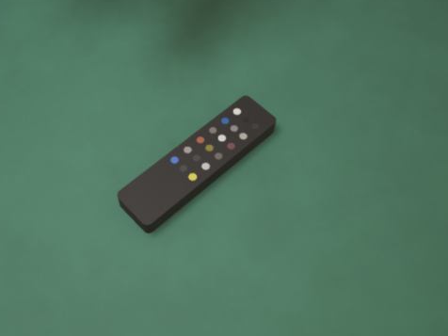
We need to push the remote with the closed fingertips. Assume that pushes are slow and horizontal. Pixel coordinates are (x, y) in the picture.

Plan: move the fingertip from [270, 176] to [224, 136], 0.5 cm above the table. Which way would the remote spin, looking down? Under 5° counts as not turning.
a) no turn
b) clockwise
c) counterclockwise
c
